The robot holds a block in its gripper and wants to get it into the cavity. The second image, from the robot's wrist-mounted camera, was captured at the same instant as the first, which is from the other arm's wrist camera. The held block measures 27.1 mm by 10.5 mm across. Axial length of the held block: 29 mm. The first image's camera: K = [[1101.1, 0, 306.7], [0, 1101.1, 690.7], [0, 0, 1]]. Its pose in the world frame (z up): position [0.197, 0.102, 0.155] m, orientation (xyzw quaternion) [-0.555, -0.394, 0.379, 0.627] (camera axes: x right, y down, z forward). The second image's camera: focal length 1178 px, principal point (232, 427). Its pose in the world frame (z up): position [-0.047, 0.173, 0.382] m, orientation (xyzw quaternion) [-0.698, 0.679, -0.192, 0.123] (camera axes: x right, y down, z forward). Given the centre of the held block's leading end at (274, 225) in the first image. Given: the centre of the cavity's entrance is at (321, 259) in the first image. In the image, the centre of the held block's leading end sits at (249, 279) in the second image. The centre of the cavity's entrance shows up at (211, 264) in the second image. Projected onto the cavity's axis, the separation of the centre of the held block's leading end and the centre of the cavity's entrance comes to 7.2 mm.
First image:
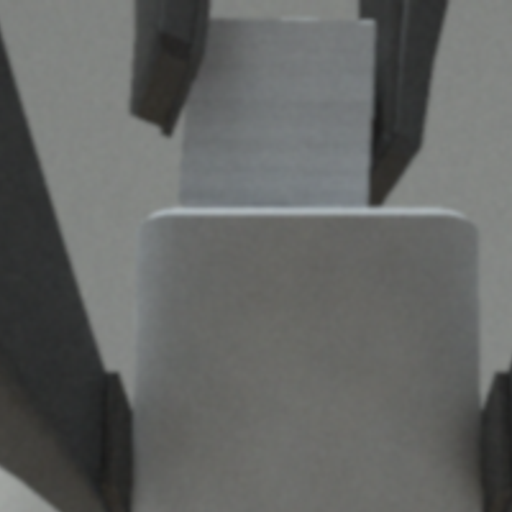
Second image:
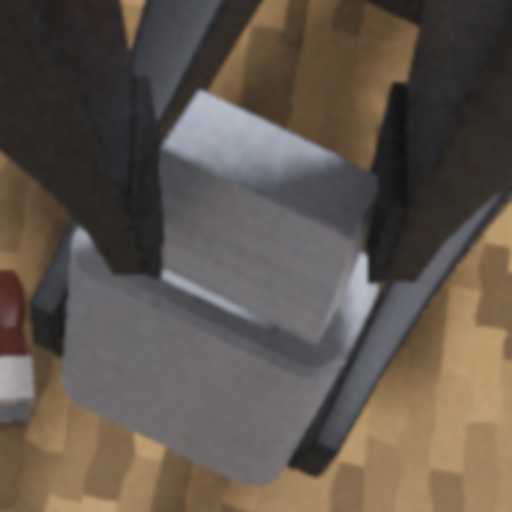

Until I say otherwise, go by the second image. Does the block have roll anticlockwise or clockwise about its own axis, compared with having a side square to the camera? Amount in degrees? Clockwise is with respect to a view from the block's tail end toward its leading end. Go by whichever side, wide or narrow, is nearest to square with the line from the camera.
15.9 deg clockwise
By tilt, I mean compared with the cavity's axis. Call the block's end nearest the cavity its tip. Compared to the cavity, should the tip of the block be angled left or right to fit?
Left.
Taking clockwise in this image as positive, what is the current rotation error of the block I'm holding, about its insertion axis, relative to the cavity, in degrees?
+2.8°
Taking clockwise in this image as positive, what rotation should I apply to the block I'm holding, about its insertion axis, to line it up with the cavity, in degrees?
-2.8°
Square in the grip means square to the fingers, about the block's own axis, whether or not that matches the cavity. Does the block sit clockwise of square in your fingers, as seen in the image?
Yes
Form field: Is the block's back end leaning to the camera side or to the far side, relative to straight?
The back end leans 1.6° to the camera side.
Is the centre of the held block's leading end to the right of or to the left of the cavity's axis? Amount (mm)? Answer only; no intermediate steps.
6 mm right
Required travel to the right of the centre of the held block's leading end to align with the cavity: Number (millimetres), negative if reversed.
-6
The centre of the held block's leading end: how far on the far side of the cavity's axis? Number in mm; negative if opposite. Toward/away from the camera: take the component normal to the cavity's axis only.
-5
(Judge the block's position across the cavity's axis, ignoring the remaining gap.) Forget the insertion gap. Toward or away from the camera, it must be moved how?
Away from the camera
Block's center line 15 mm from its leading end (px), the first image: (280, 131)
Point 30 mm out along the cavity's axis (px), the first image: (321, 62)
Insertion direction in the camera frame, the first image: [0.00, 1.00, -0.08]
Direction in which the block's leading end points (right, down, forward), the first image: [-0.06, 0.99, -0.12]
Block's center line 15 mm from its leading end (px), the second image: (261, 224)
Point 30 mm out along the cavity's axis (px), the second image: (244, 147)
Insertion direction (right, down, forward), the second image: [-0.16, 0.39, 0.90]
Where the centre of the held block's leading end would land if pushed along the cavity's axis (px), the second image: (241, 302)
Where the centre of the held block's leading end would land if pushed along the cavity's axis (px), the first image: (274, 272)
